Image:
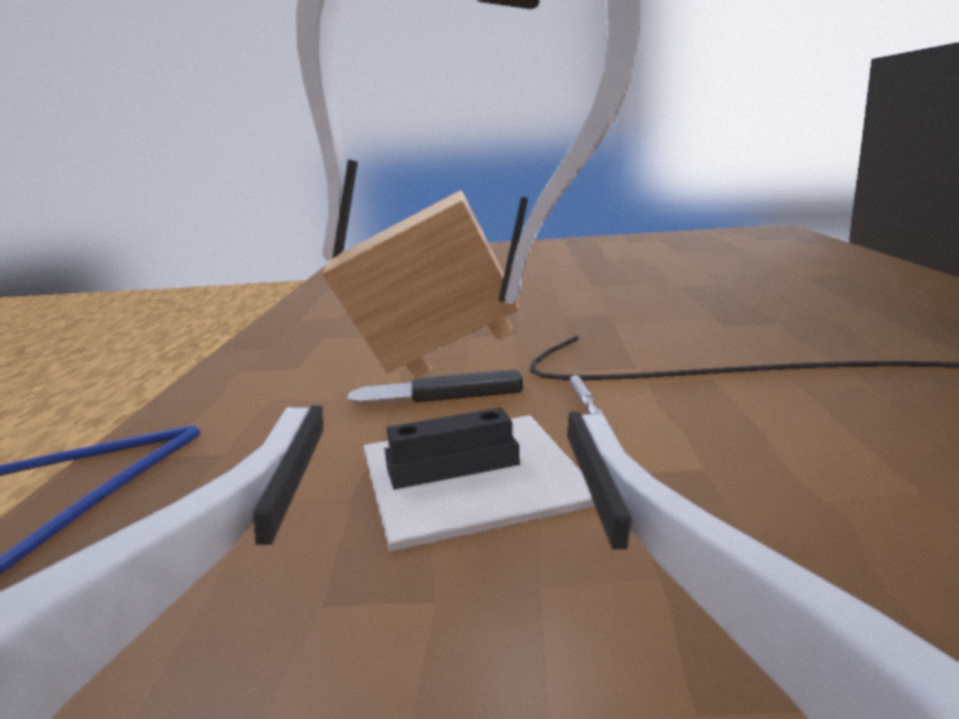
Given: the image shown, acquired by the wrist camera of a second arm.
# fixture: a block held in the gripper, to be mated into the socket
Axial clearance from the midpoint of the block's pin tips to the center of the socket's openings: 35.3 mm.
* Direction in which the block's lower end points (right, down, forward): [0.45, 0.79, 0.41]
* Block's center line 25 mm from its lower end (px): x=434, y=303
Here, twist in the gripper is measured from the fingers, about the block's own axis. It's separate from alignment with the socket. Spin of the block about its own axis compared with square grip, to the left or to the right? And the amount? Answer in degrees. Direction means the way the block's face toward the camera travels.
19.3° right
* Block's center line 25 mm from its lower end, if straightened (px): x=458, y=294
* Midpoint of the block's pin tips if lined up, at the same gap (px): x=442, y=348
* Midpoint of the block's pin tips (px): x=463, y=353
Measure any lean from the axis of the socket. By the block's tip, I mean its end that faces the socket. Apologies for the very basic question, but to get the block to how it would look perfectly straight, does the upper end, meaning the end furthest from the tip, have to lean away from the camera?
Yes
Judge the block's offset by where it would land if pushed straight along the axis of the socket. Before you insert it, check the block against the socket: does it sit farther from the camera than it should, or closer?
Closer
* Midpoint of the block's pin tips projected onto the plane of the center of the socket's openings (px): x=469, y=431
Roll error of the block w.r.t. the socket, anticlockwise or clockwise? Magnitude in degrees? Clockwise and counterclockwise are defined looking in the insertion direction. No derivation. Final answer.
14.6° clockwise
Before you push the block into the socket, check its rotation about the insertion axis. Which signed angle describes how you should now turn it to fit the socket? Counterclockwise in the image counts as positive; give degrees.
+14.6°
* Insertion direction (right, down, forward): [0.06, 0.94, 0.33]
